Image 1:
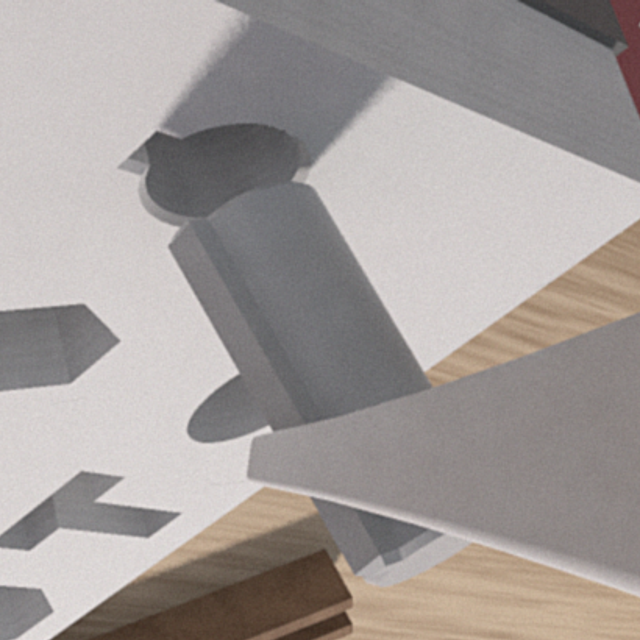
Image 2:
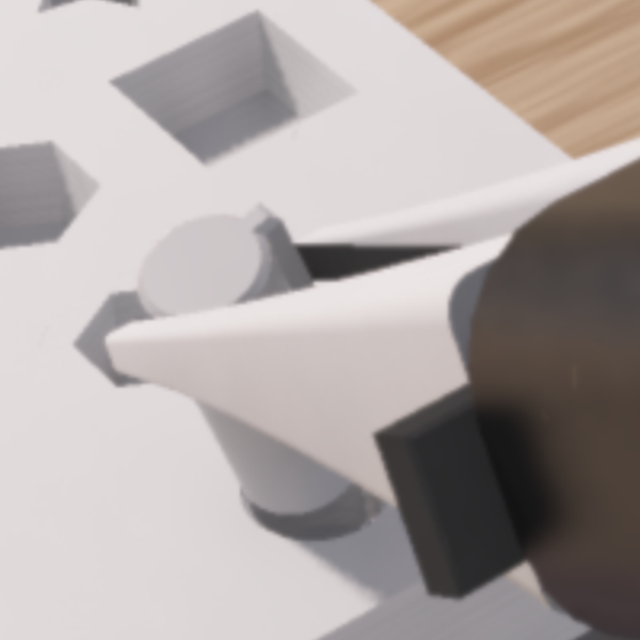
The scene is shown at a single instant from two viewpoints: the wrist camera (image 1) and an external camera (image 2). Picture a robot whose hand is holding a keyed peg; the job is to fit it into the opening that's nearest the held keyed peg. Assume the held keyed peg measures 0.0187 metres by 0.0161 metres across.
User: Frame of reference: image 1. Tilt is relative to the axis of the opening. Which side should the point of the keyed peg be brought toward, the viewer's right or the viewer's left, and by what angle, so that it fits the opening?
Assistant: The viewer's right, 14°
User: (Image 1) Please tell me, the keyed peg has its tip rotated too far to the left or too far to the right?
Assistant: Too far to the left.
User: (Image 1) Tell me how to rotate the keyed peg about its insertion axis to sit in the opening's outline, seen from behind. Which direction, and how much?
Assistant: Clockwise, 5 degrees
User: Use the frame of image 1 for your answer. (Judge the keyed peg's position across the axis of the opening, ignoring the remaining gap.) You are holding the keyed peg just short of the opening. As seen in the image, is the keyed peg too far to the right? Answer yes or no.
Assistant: Yes
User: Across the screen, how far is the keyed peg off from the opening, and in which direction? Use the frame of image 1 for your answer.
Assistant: 1.0 mm to the right
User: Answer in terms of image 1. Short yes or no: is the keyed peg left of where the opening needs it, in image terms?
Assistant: No
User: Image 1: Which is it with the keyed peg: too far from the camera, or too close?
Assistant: Too far from the camera, 1.2 mm.
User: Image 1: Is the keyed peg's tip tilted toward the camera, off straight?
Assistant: Yes.
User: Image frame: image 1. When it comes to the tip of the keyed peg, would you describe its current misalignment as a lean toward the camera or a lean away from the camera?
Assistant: Toward
